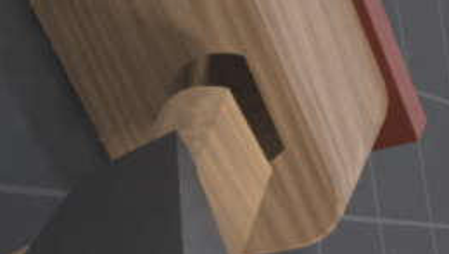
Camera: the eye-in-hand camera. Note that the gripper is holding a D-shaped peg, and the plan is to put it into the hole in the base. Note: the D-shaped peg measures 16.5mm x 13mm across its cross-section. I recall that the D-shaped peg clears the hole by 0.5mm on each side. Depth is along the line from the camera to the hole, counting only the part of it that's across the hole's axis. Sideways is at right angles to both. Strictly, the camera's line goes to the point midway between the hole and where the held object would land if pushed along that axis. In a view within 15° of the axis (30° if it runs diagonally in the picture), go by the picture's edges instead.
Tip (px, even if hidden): (219, 133)
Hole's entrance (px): (229, 112)
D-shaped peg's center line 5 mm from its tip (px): (209, 158)
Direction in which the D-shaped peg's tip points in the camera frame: [0.35, -0.69, 0.63]
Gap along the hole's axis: 5.6 mm
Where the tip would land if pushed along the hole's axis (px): (232, 112)
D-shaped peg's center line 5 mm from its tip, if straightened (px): (207, 153)
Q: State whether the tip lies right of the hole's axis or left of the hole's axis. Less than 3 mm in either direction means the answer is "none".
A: none
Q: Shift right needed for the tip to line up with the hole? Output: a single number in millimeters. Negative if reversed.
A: -0.4
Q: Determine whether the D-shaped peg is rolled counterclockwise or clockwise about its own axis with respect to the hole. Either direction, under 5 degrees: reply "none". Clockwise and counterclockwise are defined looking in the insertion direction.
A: none
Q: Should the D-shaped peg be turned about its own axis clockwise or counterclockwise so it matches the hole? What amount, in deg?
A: Counterclockwise, 1 degree
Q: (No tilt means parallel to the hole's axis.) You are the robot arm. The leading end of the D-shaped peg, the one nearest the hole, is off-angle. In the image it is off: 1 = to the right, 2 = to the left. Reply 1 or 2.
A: 2
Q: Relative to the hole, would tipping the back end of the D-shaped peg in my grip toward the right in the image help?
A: No
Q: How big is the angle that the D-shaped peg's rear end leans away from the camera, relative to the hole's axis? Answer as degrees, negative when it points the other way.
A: 6
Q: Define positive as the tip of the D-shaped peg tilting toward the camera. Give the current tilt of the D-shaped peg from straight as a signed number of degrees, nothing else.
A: 6
